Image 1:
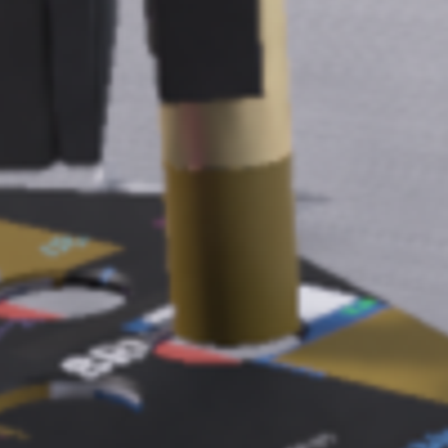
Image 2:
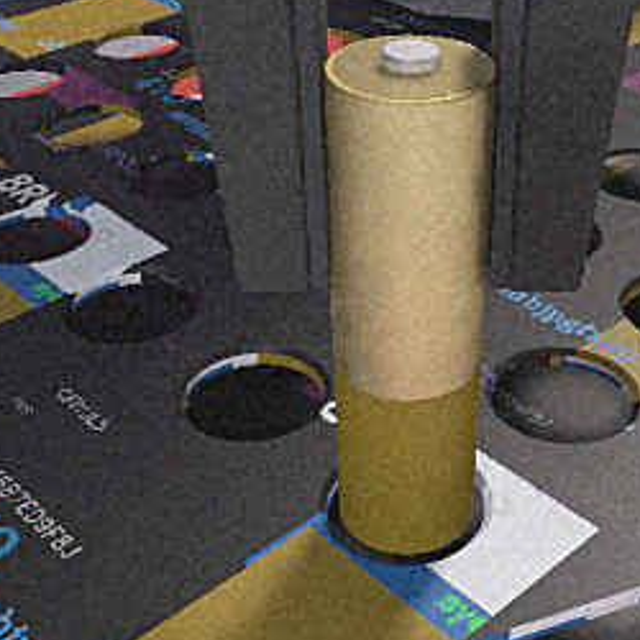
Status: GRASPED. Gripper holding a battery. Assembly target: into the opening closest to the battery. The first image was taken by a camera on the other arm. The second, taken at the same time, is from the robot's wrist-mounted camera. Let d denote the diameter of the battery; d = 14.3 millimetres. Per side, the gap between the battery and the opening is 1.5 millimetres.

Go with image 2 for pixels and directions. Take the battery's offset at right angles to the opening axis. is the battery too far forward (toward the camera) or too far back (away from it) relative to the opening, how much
too far forward, 1.2 mm
